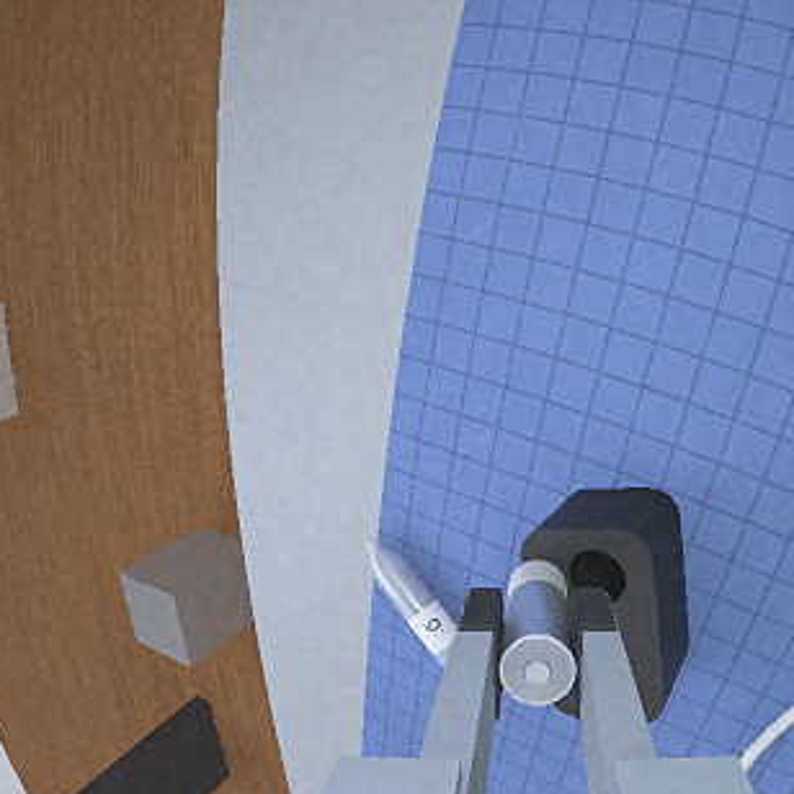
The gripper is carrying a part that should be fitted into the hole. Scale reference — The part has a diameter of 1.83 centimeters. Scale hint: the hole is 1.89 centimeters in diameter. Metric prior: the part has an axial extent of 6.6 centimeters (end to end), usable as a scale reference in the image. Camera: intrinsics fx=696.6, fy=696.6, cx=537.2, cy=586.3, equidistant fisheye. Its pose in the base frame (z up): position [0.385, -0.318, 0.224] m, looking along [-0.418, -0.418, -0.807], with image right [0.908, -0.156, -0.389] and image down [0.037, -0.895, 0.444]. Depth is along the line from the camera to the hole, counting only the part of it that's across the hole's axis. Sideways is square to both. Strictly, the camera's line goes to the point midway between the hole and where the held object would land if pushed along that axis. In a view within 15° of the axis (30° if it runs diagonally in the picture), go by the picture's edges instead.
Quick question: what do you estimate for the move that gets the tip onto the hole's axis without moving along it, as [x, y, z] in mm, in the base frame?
[18.8, 1.9, 0.0]
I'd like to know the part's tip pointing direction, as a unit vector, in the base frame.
[-0.41, -0.13, -0.90]
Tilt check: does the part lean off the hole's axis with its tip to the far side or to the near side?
Far side
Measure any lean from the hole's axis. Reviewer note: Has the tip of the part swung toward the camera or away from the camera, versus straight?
The tip has swung 22° away from the camera.
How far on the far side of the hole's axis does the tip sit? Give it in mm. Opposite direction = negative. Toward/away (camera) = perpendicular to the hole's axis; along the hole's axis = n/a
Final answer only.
14.0
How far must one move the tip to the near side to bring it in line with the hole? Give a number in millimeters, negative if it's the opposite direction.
14.0
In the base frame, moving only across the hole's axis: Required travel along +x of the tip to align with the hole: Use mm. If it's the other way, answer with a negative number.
18.8
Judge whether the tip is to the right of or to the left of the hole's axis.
Left
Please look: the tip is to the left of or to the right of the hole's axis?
Left
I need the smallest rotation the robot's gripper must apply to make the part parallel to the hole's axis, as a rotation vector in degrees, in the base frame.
[8, -24, 0]
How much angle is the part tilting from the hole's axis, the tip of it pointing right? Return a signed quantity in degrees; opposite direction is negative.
-13
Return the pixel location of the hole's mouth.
(595, 578)
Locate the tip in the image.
(537, 587)
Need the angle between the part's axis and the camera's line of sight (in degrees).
18
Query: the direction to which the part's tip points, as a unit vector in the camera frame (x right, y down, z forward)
[0.00, -0.30, 0.95]
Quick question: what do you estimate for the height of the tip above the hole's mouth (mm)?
3.8
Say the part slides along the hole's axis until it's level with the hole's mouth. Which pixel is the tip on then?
(542, 582)
